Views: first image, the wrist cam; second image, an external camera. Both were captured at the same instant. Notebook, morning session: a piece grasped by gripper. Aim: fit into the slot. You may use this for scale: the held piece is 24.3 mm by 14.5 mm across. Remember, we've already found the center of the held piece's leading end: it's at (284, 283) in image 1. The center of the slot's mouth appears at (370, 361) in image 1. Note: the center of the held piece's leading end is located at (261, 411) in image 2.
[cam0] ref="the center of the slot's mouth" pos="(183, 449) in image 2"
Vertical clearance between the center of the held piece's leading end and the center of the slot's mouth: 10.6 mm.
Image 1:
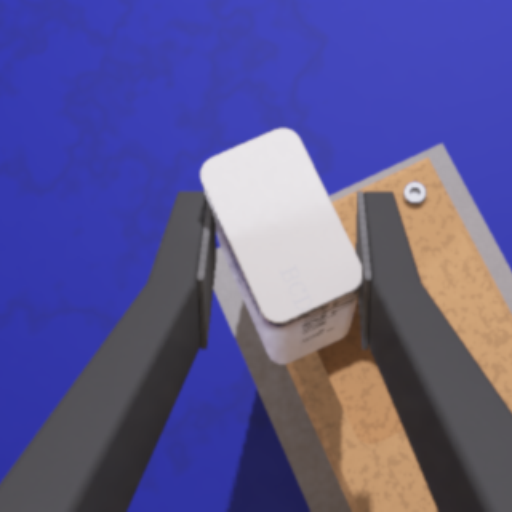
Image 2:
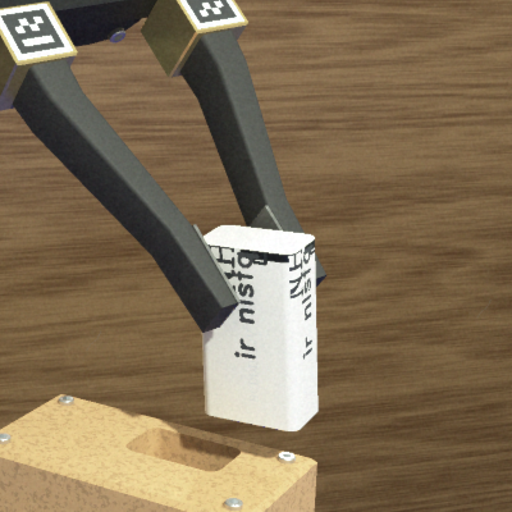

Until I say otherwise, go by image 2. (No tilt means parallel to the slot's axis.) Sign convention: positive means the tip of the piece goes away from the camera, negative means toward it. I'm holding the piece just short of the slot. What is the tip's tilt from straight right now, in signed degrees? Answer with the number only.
2
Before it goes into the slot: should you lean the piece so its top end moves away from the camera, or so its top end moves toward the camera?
away
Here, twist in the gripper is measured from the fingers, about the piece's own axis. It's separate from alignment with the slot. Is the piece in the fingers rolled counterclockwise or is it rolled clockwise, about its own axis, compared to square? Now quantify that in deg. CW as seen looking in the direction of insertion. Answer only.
25° counterclockwise
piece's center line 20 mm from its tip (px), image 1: (282, 258)
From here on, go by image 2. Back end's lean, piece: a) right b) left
b
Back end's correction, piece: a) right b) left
a
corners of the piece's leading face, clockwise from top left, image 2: (201, 414), (228, 391), (321, 408), (296, 433)
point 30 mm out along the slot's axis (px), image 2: (187, 329)
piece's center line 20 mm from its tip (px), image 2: (258, 332)
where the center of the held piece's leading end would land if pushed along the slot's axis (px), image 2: (259, 453)
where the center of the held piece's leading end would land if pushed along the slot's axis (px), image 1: (289, 296)
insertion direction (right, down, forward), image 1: [0.08, 0.35, 0.93]
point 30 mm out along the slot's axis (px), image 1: (365, 332)
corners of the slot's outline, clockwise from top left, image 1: (299, 314), (378, 276), (444, 410), (362, 450)
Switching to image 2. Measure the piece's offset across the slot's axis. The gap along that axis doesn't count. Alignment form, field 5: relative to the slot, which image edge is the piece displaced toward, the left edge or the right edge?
Right edge
